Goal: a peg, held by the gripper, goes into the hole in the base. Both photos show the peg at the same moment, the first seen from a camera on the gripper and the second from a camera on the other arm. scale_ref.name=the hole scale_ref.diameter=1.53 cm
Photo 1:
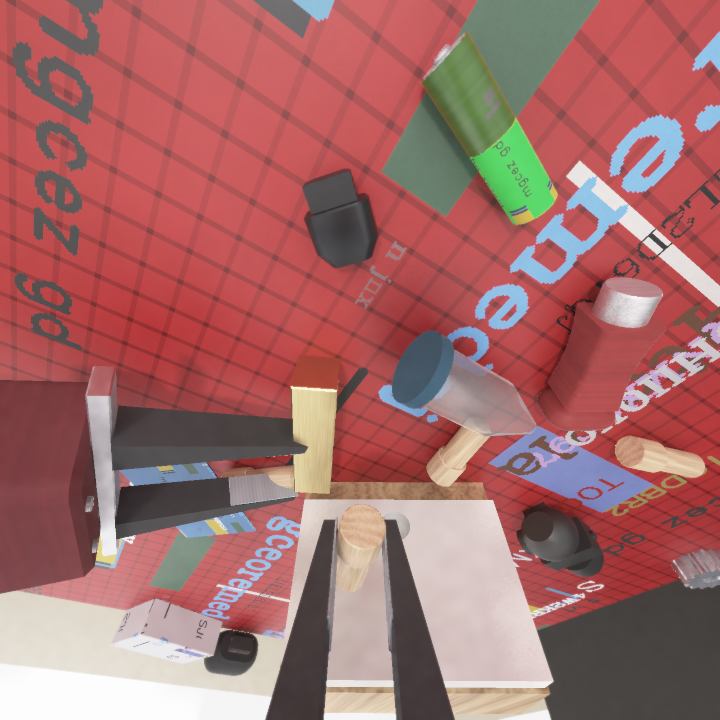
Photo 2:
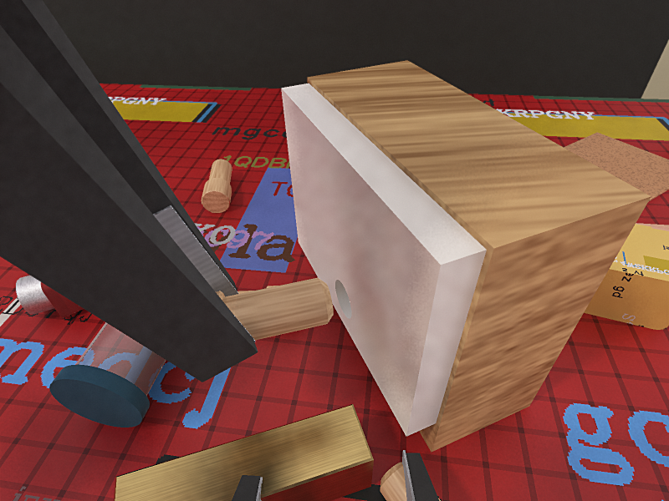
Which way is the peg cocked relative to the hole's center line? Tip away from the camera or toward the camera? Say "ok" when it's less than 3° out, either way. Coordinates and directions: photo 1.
ok
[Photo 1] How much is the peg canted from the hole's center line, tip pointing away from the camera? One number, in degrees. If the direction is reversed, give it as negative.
-0.9
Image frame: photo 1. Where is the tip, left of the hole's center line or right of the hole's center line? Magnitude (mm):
20.4 mm left
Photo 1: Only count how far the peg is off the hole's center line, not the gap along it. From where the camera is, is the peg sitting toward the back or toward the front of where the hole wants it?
front
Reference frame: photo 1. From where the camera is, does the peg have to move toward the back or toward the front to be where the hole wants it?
back
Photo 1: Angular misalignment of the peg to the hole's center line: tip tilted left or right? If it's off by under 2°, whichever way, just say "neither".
left
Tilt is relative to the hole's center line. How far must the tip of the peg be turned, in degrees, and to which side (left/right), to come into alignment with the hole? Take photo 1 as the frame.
7.9 degrees, right
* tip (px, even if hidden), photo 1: (348, 576)
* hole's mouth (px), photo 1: (395, 525)
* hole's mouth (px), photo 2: (343, 299)
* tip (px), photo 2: (329, 299)
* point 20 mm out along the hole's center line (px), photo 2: (292, 316)
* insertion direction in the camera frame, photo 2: [0.92, -0.28, 0.27]
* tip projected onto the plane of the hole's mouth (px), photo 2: (373, 284)
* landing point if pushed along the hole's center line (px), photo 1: (349, 589)
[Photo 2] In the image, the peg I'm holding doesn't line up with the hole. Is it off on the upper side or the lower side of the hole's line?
upper
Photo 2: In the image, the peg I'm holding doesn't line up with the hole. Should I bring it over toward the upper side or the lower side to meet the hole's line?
lower
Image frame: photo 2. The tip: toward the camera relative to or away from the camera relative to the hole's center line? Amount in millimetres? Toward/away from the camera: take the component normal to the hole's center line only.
37.2 mm toward
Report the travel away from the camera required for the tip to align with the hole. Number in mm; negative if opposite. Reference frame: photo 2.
37.2
